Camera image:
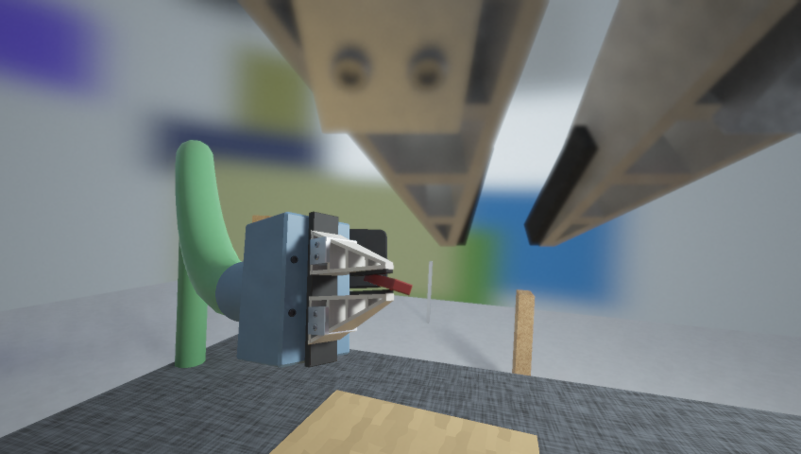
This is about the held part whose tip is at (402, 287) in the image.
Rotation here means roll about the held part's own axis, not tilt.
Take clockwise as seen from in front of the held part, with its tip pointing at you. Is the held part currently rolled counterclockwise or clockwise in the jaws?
Clockwise
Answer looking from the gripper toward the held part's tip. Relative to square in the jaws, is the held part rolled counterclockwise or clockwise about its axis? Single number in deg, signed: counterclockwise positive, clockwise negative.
18
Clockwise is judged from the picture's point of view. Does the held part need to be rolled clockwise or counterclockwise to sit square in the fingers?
Counterclockwise
